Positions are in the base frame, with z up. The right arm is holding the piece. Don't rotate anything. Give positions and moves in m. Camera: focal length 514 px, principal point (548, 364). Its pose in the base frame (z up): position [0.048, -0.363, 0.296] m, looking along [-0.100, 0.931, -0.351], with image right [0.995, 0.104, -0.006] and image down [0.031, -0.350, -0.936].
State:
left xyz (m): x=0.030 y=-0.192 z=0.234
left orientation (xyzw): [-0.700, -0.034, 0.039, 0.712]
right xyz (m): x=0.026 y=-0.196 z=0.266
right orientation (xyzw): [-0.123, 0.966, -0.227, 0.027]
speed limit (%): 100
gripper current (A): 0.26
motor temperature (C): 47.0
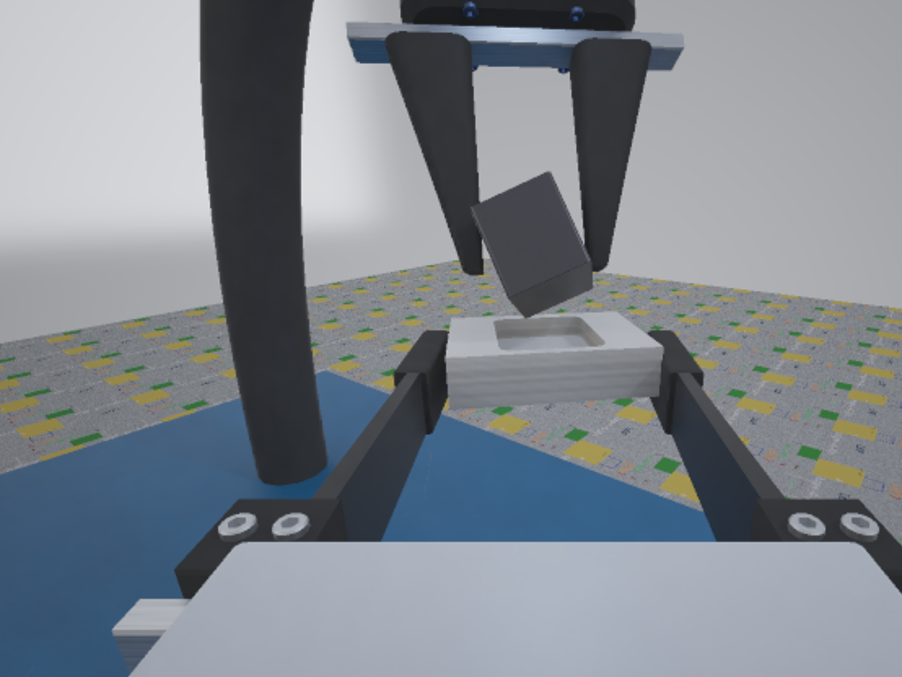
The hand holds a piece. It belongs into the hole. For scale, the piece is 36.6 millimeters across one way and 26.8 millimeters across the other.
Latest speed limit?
100%

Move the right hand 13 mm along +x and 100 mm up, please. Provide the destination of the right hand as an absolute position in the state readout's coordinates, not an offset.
x=0.039 y=-0.196 z=0.366
